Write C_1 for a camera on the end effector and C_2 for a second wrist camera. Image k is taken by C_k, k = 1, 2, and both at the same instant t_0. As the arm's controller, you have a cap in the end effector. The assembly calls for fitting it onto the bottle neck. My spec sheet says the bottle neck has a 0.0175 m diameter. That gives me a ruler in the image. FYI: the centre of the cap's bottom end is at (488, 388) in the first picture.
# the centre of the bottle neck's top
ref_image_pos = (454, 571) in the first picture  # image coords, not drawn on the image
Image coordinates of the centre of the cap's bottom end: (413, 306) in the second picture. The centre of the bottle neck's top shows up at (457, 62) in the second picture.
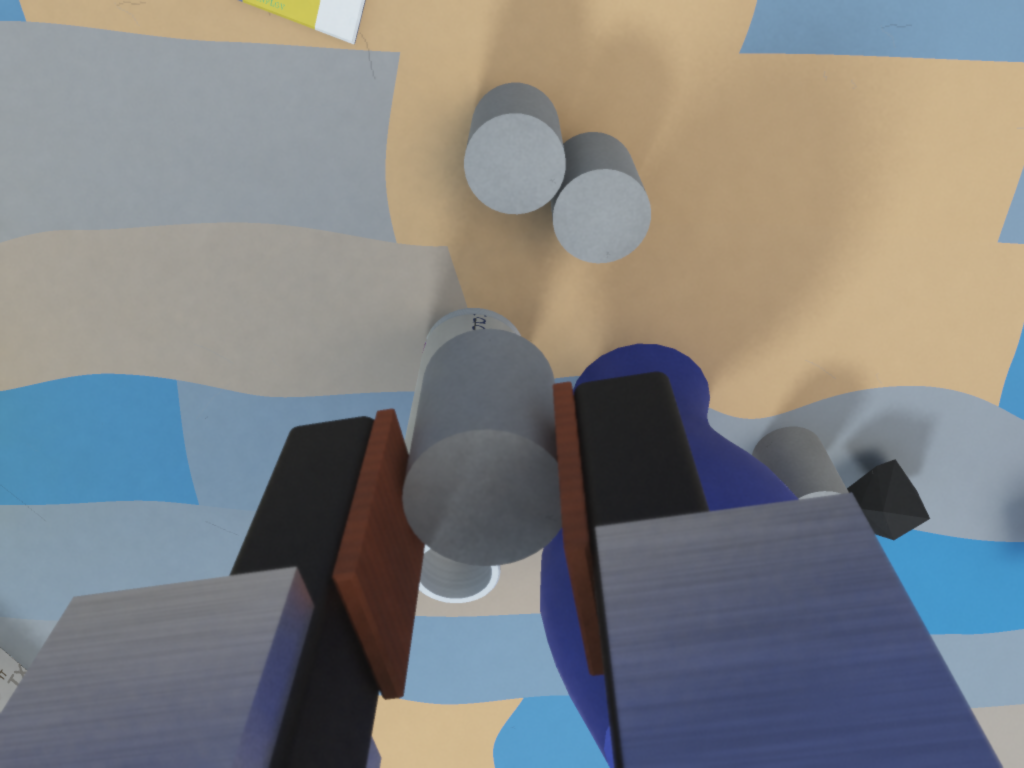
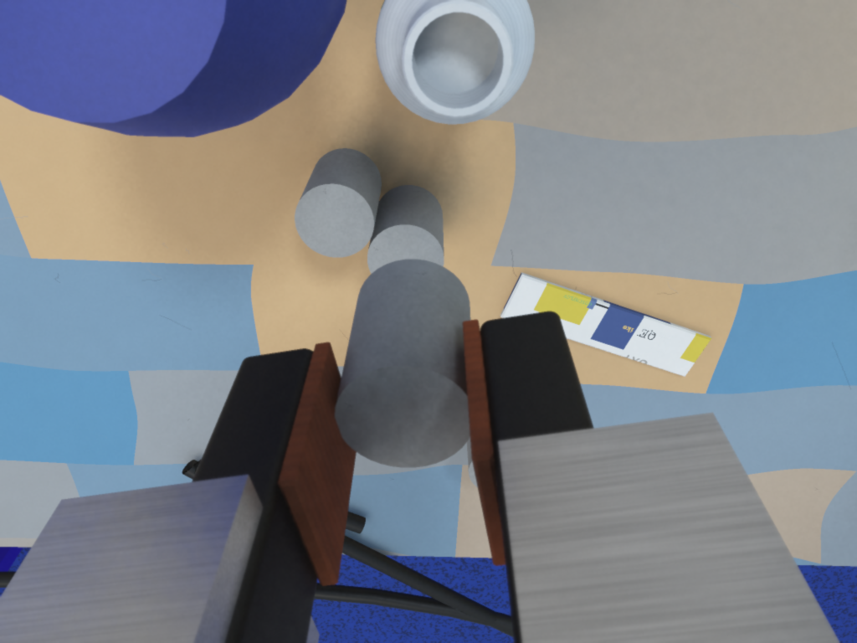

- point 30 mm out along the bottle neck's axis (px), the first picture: (441, 709)
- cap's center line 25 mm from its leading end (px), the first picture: (486, 478)
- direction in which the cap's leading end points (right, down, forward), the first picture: [-0.01, -0.47, 0.88]
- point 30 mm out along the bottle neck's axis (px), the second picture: (465, 112)
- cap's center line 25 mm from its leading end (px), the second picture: (406, 397)
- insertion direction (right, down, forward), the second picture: [0.01, -0.53, 0.85]
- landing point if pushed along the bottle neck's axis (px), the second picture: (414, 299)
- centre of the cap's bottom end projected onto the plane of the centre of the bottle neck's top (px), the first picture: (489, 379)
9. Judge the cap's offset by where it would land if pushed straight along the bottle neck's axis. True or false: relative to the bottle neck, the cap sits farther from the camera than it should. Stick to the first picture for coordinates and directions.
False
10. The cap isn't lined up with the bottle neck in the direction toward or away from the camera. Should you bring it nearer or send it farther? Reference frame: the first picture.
Farther
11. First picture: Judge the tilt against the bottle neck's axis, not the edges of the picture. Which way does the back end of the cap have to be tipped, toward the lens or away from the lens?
Away from the lens
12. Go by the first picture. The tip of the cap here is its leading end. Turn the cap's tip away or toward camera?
toward
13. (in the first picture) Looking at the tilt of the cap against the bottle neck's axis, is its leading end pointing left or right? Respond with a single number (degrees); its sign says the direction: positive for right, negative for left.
-1
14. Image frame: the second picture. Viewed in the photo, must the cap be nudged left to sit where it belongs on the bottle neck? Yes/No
No
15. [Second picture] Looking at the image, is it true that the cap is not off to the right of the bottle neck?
Yes
